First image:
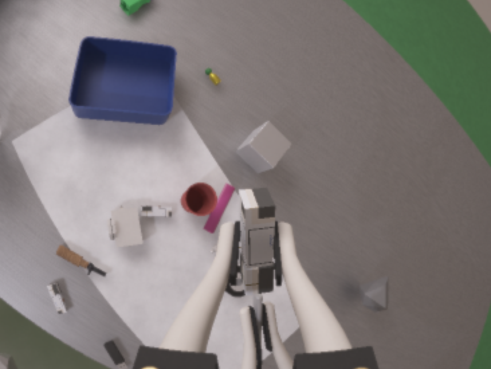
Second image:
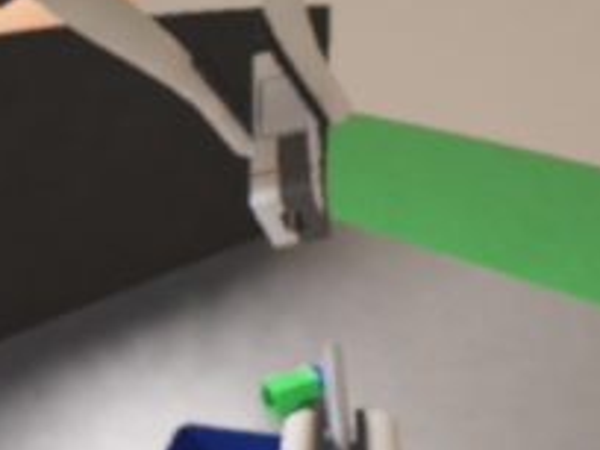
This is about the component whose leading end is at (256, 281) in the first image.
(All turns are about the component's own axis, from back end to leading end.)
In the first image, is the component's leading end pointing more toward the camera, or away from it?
away
